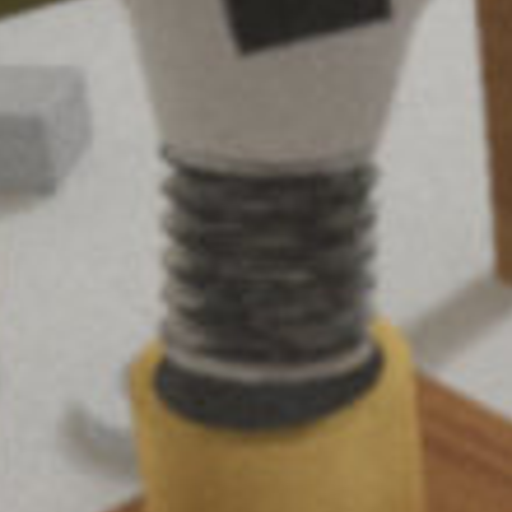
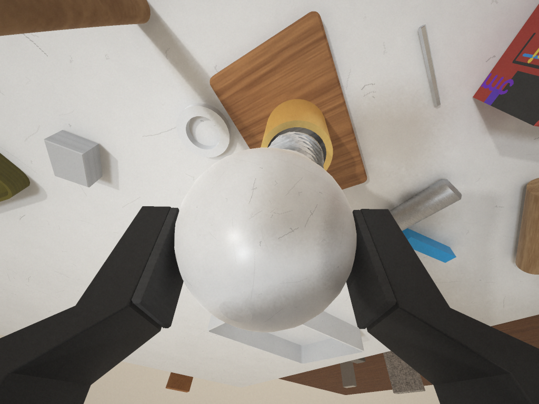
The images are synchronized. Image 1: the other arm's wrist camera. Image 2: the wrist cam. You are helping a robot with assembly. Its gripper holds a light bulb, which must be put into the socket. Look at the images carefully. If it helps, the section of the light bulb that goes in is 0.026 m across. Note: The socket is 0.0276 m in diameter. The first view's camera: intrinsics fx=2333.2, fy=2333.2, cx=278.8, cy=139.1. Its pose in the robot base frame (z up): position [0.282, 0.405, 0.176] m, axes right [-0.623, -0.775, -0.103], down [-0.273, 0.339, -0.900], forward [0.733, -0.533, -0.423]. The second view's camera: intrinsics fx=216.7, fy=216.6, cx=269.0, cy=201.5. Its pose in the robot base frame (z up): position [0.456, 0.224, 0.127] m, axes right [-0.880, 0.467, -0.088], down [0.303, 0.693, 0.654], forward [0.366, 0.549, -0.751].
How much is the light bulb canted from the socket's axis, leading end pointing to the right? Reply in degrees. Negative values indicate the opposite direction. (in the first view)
-7
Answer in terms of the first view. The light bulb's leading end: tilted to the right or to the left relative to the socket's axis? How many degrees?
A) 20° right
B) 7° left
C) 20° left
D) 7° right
B
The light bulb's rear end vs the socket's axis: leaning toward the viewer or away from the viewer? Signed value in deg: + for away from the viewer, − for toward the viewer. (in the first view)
10
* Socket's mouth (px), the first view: (268, 367)
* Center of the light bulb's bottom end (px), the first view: (266, 347)
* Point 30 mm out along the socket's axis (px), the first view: (240, 136)
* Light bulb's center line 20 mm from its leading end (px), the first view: (269, 182)
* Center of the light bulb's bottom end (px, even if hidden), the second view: (295, 159)
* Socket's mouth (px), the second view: (295, 156)
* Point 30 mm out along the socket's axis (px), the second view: (296, 197)
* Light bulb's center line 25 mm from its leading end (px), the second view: (285, 183)
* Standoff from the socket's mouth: 3 mm
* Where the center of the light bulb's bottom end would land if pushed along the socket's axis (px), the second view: (295, 156)
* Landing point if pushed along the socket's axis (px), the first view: (269, 366)
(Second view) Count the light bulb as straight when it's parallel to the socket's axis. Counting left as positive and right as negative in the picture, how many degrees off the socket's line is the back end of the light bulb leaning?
8°
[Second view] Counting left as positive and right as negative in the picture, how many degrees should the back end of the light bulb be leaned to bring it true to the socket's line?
-8°
